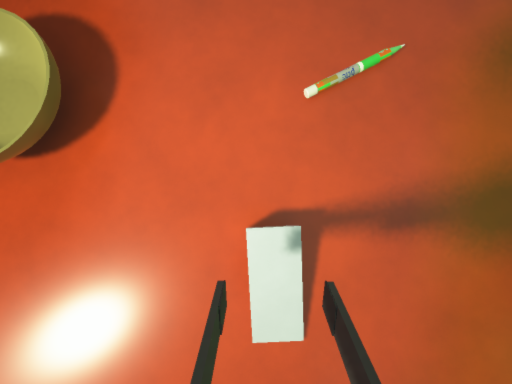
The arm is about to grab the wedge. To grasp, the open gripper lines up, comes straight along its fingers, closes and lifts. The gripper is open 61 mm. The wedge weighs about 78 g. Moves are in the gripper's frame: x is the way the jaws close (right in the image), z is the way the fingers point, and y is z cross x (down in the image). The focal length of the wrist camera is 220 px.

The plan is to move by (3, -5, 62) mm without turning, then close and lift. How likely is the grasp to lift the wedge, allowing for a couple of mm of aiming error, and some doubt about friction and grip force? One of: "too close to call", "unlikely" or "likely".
likely

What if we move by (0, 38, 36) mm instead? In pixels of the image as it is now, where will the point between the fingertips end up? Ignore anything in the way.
(270, 298)

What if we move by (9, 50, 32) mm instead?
(280, 313)

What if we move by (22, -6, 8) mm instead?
(308, 276)

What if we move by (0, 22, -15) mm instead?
(275, 342)

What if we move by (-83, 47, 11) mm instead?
(160, 332)

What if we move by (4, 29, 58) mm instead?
(274, 273)

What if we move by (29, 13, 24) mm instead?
(311, 284)
